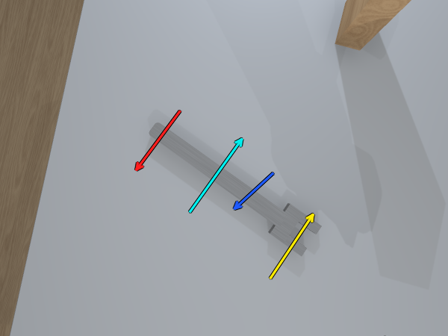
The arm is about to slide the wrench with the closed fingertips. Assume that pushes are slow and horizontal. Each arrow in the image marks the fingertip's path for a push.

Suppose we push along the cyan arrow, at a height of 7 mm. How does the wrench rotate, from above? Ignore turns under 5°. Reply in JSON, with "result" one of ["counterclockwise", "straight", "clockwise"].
{"result": "clockwise"}
